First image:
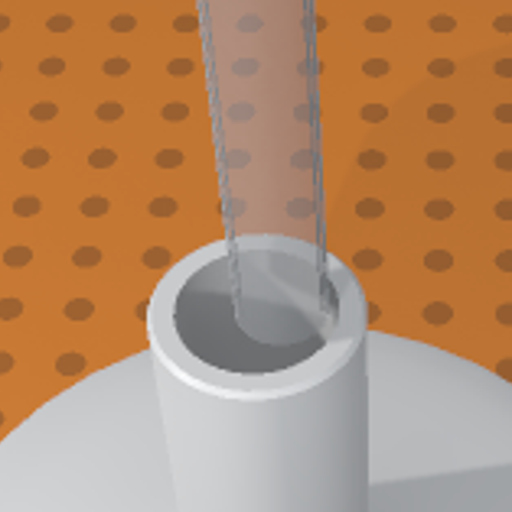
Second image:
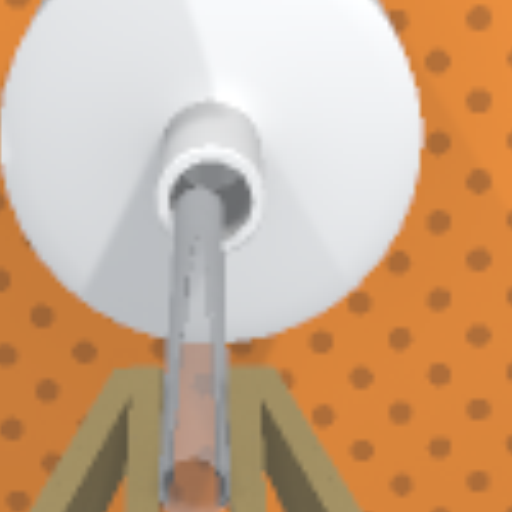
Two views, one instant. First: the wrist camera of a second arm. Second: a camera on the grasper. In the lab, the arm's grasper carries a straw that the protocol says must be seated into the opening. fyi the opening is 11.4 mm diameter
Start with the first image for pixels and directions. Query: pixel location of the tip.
(282, 309)
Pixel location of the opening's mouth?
(256, 310)
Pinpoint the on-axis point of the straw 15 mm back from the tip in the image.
(267, 134)
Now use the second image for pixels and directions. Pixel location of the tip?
(199, 210)
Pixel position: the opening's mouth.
(210, 202)
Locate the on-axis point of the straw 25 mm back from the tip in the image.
(198, 259)
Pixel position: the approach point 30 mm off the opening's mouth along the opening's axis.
(210, 263)
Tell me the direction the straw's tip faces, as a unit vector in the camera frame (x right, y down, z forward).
[-0.02, -0.34, 0.94]
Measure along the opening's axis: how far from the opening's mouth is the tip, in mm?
1 mm
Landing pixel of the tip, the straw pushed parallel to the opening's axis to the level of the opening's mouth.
(199, 209)
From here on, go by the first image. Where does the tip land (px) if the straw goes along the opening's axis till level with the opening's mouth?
(282, 315)
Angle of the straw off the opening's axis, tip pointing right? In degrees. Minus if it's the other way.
1
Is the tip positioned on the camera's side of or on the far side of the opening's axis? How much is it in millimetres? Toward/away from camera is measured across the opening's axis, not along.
1 mm to the camera's side
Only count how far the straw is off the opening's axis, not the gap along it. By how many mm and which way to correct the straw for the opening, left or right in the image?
2 mm left
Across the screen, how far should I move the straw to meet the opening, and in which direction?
2 mm to the left
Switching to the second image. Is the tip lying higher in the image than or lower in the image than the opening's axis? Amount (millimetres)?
1 mm lower
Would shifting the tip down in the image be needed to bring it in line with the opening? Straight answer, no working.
no
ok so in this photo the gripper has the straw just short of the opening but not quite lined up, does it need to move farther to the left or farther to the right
farther to the right
